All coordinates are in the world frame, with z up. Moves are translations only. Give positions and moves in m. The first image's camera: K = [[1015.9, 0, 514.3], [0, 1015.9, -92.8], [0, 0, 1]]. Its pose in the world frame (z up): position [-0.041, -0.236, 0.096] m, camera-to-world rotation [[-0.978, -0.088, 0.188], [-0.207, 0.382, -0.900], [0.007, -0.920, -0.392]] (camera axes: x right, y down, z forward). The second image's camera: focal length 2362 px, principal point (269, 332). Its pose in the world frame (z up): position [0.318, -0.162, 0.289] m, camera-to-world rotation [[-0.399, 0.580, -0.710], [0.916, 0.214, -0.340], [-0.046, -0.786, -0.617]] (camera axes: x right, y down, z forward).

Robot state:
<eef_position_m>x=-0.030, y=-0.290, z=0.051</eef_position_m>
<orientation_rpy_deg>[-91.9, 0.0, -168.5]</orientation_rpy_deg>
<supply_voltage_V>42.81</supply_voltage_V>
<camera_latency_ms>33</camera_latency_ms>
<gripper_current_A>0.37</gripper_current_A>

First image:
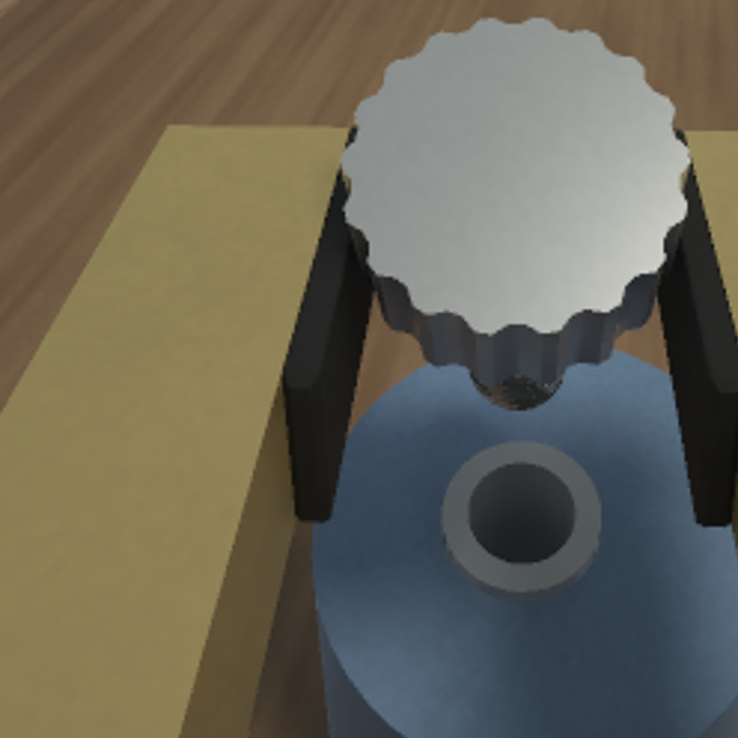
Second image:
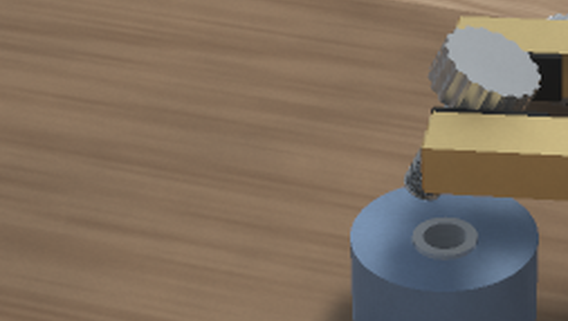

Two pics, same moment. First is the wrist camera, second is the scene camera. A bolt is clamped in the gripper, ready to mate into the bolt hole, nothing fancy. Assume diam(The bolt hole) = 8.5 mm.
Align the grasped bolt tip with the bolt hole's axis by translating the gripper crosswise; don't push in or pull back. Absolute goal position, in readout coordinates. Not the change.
x=-0.031, y=-0.286, z=0.051
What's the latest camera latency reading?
33 ms
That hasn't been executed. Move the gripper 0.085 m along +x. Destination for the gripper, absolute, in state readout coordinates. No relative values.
x=0.055, y=-0.290, z=0.051
